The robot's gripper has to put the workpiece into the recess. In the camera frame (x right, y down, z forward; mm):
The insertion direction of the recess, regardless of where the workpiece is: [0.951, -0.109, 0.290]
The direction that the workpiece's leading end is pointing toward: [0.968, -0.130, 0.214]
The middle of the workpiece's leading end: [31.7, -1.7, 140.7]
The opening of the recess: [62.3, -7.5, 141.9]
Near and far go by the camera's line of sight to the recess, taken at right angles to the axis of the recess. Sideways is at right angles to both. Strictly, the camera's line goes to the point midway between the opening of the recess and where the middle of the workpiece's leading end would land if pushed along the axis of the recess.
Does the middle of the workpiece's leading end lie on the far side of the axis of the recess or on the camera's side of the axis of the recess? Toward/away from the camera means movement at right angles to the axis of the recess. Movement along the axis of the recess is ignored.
far side
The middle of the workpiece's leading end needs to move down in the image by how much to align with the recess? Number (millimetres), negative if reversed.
-2
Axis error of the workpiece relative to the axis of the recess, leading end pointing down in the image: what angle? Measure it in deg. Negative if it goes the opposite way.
-1
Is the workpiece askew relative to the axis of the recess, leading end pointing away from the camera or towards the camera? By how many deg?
towards, 5 deg
